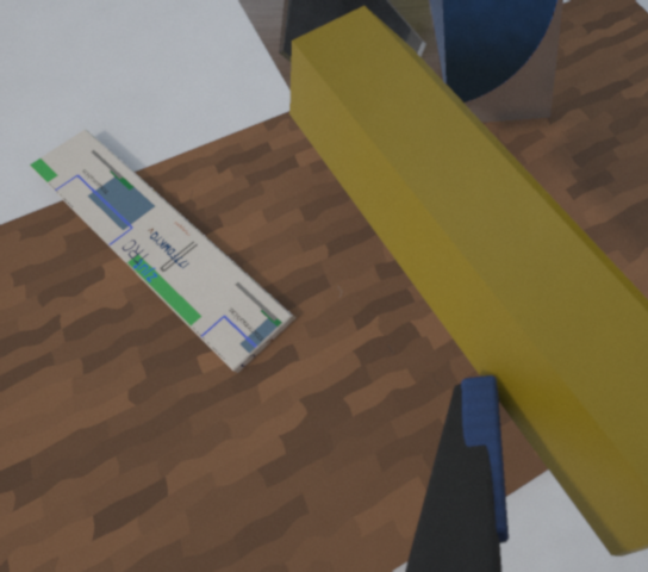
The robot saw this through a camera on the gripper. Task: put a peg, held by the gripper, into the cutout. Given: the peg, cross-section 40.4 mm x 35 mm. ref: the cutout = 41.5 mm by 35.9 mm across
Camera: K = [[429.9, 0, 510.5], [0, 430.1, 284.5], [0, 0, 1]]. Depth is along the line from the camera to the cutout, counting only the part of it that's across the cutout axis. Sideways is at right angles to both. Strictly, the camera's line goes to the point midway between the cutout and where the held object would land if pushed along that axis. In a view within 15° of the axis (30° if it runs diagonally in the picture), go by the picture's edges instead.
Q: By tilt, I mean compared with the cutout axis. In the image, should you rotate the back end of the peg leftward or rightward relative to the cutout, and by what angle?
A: Leftward, 30°
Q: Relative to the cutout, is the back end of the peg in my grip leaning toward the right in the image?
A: Yes
